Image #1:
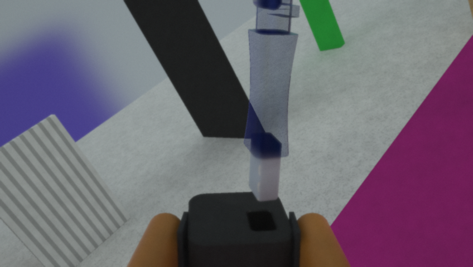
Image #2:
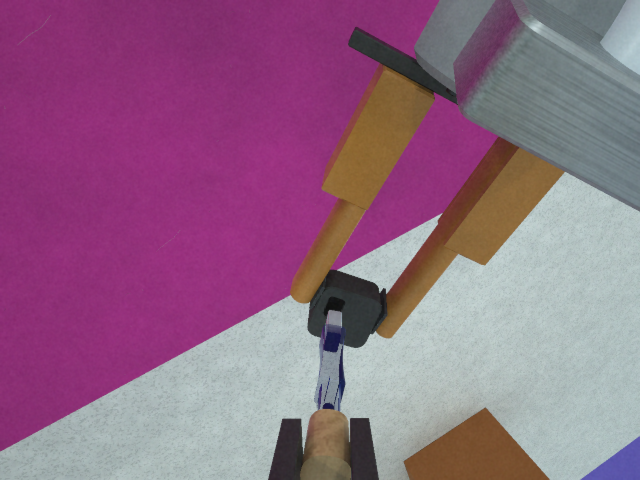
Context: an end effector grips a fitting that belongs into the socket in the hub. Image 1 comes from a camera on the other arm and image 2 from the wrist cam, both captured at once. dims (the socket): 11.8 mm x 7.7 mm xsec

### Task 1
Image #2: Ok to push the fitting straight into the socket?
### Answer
No. Roll the fitting 9° clockwise, as seen from its back end. Then push it straight in.

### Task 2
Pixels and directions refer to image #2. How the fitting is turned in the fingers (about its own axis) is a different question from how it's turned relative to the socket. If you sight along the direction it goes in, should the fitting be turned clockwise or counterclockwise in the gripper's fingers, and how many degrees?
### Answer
Counterclockwise, 12 degrees

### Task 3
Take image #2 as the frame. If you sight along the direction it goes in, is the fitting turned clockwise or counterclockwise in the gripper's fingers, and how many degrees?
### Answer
Clockwise, 12 degrees

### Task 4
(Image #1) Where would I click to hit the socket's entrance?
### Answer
(261, 219)

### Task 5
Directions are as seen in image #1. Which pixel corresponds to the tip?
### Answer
(262, 192)

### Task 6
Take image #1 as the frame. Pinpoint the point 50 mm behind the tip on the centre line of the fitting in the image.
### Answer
(273, 21)

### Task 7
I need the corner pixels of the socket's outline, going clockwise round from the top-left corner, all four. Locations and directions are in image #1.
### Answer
(246, 210), (270, 209), (277, 229), (251, 230)

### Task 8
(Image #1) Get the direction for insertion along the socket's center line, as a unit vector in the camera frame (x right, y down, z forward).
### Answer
[-0.01, 0.94, 0.33]

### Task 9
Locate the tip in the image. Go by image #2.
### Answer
(333, 319)

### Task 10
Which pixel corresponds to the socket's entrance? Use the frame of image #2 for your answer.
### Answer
(333, 308)

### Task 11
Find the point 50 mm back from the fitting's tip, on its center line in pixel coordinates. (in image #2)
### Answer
(329, 397)

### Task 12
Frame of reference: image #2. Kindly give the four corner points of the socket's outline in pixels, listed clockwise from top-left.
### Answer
(330, 296), (345, 301), (336, 320), (322, 315)

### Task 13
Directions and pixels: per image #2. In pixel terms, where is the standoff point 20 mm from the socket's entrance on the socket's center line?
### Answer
(332, 333)

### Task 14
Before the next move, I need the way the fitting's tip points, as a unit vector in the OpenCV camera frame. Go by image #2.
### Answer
[0.03, -0.41, 0.91]

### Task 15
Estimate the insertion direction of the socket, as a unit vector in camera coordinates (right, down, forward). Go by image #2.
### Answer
[0.02, -0.42, 0.91]

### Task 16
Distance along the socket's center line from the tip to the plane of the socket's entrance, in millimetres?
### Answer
9.5 mm

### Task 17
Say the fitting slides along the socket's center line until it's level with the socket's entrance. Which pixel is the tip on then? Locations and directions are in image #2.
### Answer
(333, 308)

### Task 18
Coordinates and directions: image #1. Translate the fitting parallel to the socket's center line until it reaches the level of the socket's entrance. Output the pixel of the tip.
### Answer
(261, 219)
